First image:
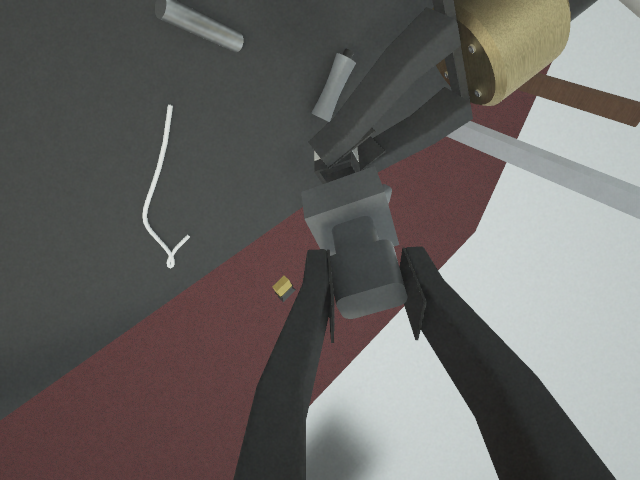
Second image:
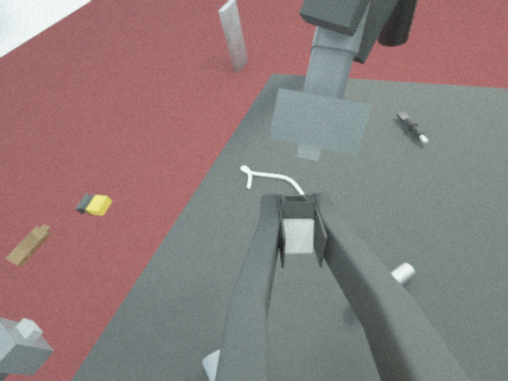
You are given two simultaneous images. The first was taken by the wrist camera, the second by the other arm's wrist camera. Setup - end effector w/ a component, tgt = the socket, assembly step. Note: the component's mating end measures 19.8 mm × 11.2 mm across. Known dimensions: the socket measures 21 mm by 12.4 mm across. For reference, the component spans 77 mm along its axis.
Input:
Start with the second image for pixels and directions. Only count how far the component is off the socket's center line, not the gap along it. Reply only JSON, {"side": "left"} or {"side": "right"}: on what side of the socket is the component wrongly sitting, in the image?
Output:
{"side": "right"}

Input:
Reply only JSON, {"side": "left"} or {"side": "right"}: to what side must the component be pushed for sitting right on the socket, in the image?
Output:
{"side": "left"}

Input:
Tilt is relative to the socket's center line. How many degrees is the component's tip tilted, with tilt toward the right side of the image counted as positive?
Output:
-12.0°

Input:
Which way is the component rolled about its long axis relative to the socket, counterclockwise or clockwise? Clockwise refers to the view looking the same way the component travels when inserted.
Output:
clockwise

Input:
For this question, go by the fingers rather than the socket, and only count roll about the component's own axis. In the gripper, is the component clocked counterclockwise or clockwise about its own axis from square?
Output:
counterclockwise

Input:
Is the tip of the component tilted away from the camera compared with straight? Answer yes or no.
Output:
yes

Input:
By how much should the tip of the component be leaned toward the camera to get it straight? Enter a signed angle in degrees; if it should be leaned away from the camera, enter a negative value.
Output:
8.4°

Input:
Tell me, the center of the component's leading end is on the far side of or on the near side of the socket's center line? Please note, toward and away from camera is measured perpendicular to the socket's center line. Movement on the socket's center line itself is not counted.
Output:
near side
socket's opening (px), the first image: (337, 173)
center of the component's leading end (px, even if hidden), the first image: (345, 197)
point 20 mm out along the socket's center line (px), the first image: (339, 197)
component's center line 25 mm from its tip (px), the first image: (352, 224)
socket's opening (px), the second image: (295, 197)
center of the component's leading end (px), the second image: (307, 155)
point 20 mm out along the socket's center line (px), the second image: (296, 164)
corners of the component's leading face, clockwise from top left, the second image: (297, 150), (315, 154), (317, 160), (297, 156)
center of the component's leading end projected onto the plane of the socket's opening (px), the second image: (305, 199)
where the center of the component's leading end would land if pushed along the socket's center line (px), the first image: (342, 166)
